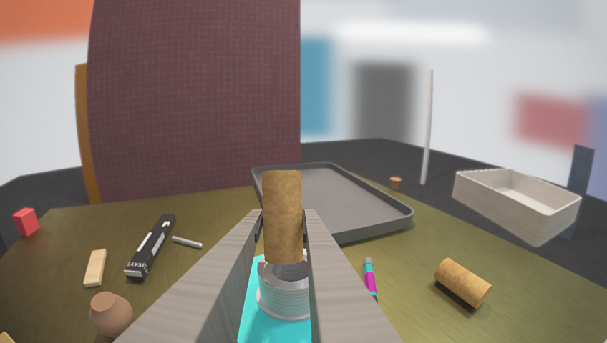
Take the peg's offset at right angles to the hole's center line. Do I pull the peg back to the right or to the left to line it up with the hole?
right
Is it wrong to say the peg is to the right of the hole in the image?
Yes
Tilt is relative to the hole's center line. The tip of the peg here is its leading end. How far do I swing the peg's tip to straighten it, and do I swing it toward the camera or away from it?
20°, away from the camera
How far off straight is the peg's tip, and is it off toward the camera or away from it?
20°, toward the camera
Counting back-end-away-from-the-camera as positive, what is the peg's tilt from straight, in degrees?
20 degrees
